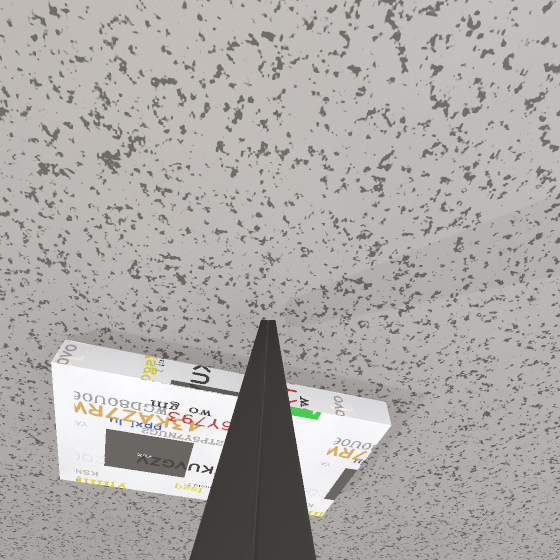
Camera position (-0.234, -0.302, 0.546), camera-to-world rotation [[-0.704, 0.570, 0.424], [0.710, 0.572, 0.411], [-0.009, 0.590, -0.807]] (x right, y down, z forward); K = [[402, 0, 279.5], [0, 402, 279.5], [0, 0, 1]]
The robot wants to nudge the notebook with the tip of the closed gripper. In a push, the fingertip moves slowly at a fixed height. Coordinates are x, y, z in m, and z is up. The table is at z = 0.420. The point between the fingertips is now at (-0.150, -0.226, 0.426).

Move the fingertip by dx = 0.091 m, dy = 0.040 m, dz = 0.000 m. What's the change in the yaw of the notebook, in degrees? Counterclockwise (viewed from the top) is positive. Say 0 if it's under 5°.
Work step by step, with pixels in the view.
The push goes from (269, 330) to (206, 454).
In the view, it goes mostly down.
The center of mass is at (214, 442).
The push's line passes through the center of mass.
Pushing down, through the center of mass, slides it with almost no turn.
Answer: 0

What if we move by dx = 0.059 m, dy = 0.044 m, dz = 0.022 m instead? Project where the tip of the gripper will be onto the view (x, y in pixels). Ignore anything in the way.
(248, 475)
